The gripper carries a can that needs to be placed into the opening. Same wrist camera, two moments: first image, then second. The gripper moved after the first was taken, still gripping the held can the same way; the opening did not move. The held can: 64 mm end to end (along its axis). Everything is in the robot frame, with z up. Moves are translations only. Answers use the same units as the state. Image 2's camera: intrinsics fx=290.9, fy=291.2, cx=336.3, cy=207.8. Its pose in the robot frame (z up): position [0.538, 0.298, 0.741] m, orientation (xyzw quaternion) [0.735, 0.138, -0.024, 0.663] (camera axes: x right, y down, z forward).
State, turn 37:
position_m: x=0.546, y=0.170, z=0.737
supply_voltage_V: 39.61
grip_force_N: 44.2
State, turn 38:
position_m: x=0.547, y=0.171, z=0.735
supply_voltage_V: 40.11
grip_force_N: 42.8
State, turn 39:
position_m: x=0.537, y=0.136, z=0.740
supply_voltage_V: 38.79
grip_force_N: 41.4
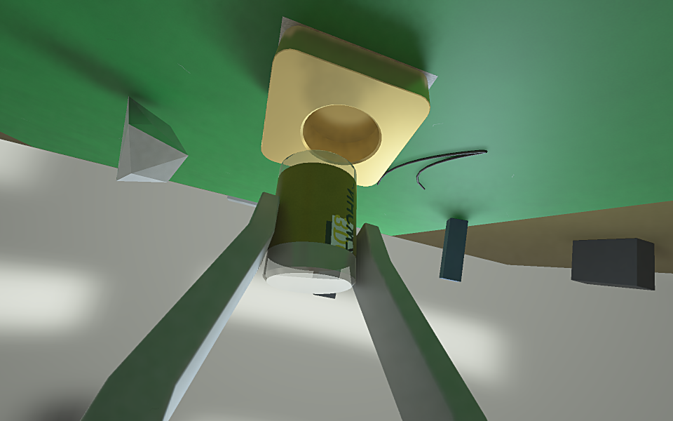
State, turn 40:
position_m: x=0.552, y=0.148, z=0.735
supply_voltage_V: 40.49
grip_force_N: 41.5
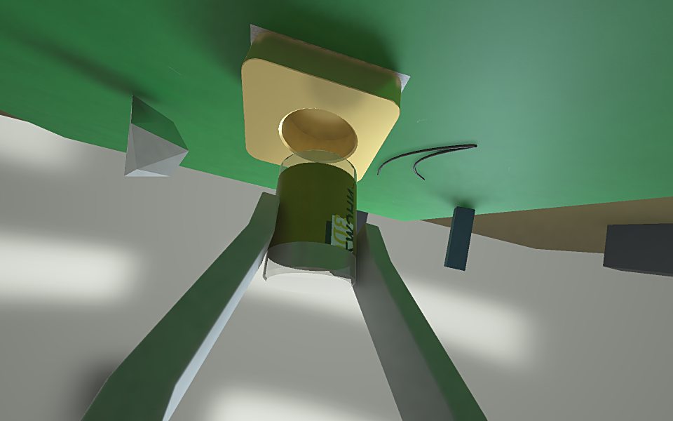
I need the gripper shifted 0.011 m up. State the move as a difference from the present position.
x=0.000, y=0.000, z=0.011

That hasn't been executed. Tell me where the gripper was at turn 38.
x=0.547, y=0.171, z=0.735
